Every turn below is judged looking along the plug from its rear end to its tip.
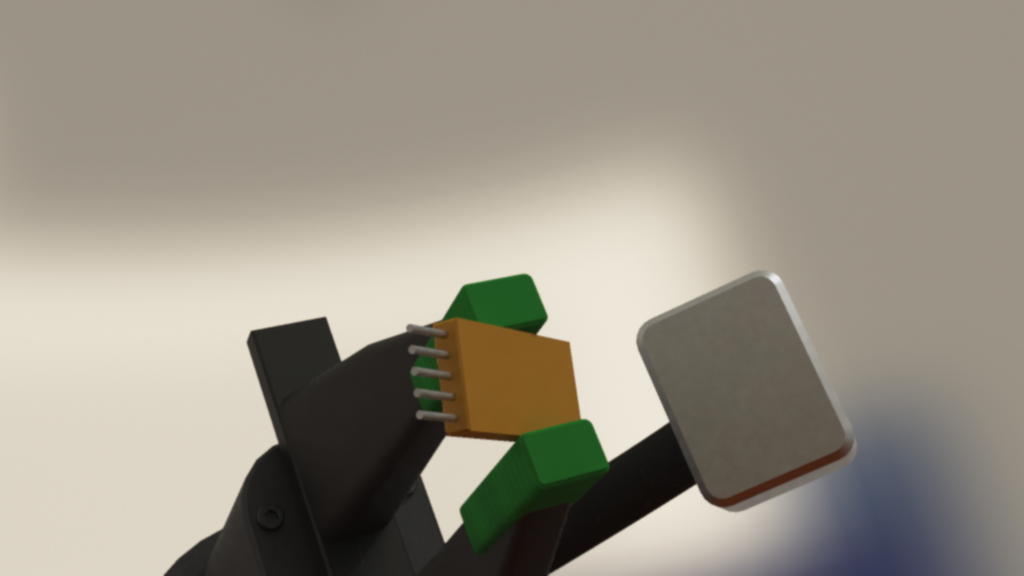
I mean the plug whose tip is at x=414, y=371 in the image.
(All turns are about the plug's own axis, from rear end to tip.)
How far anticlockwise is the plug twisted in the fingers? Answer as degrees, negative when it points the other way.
15
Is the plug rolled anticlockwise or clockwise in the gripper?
Anticlockwise
